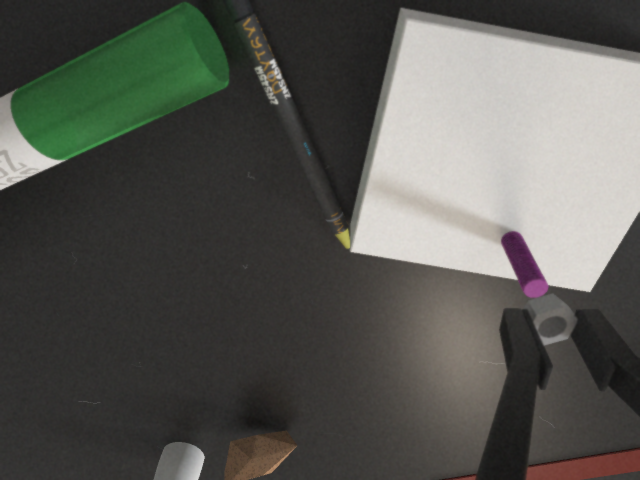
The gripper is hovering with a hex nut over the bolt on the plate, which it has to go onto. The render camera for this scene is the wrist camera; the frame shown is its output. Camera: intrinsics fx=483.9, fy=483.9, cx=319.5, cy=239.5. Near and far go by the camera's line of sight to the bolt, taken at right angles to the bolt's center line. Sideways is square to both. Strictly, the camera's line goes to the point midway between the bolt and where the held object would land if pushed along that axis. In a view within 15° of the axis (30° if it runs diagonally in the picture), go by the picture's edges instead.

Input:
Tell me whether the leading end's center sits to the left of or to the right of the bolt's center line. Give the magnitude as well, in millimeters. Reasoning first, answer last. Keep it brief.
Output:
Leading end at [542, 312], bolt at [535, 288]
Gap along the axis ≈ 10.9 mm
Pushed straight on, it lands at [531, 289]
Its miss has a component of 4.1 px to the left
Scale that way ≈ 3.31 px/mm
Offset = 4.1 / 3.31 = 1.2 mm
=> 1.2 mm left
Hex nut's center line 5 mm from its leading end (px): [549, 323]
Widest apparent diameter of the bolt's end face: 26 px
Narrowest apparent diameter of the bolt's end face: 18 px
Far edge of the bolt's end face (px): [539, 296]
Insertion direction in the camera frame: [0.06, -0.55, 0.84]
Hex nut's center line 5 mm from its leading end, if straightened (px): [548, 323]
